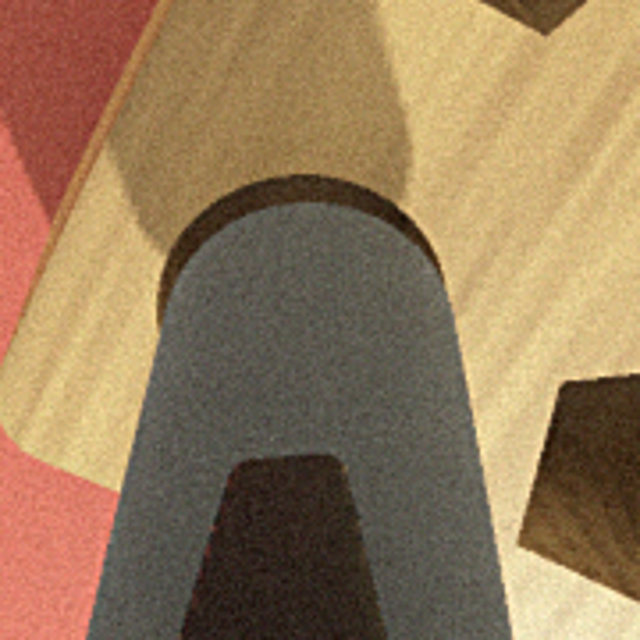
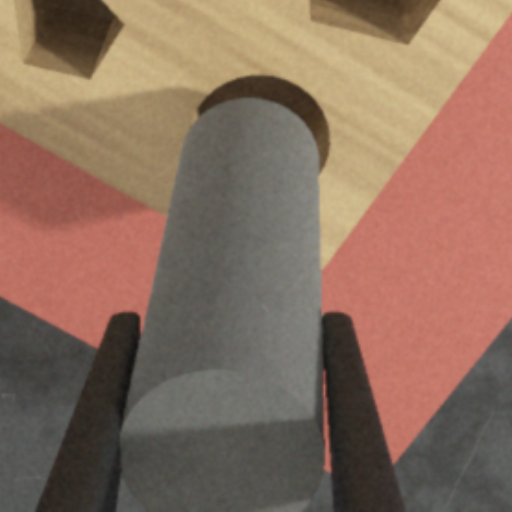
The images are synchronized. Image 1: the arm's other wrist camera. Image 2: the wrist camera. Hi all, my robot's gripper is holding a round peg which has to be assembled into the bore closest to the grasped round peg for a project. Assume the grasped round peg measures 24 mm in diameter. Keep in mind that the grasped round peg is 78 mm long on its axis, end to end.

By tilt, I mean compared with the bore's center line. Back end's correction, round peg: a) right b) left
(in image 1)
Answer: a

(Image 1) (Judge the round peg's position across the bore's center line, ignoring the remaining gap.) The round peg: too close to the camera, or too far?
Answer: Too close

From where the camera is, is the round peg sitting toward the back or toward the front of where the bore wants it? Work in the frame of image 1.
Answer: front

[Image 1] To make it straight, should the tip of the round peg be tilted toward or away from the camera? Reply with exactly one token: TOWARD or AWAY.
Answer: TOWARD

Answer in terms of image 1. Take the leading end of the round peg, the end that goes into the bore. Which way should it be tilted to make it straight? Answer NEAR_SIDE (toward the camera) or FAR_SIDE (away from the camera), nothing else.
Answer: NEAR_SIDE
